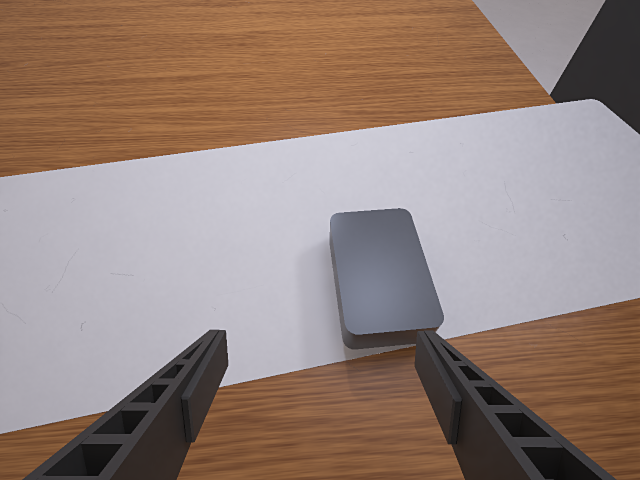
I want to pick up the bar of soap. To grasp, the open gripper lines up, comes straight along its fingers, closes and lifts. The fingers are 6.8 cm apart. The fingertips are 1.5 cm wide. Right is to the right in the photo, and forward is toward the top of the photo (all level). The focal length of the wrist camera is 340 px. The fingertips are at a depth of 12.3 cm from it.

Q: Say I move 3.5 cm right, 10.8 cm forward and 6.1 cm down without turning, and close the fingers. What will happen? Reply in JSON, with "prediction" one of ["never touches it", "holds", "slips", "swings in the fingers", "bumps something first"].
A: {"prediction": "slips"}

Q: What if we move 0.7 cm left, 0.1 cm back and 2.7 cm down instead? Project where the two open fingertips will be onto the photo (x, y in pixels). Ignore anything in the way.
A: [225, 370] and [385, 371]

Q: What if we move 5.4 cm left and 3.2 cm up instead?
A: [15, 311] and [252, 312]

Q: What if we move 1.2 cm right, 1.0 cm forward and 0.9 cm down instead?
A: [266, 329] and [435, 330]

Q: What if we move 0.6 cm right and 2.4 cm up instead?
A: [229, 321] and [452, 322]

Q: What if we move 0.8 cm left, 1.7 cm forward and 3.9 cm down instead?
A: [234, 338] and [374, 339]

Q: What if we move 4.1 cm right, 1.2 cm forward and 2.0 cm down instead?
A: [337, 334] and [495, 335]

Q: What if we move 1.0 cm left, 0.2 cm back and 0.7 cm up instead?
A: [192, 346] and [391, 347]

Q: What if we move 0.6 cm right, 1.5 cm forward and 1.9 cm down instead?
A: [256, 328] and [412, 328]
